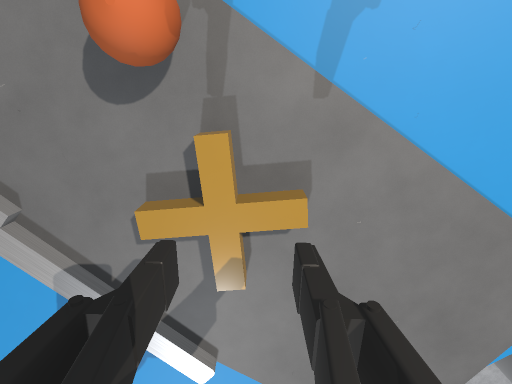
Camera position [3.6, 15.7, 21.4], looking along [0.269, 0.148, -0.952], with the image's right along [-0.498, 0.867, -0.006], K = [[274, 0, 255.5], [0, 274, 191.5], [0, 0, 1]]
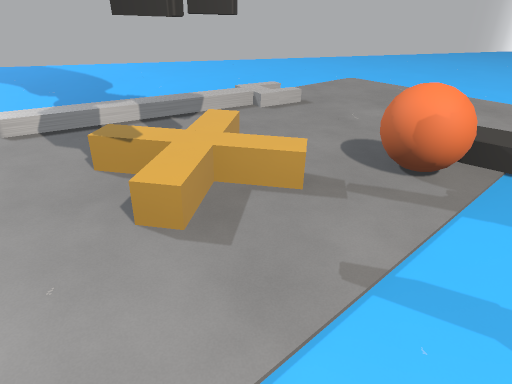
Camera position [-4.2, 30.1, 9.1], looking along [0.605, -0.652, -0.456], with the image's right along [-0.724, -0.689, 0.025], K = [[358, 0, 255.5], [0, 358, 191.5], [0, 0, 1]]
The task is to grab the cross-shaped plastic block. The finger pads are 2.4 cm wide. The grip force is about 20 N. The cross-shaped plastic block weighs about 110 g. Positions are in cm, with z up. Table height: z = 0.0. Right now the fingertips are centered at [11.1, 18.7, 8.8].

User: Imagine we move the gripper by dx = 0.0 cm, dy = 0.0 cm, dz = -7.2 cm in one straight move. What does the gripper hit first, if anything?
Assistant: The cross-shaped plastic block

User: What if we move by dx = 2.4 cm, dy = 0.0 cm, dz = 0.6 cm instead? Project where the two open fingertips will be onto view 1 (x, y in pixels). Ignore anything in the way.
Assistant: [156, 302] and [270, 304]

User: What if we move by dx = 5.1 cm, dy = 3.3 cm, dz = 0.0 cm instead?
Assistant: [191, 351] and [293, 353]
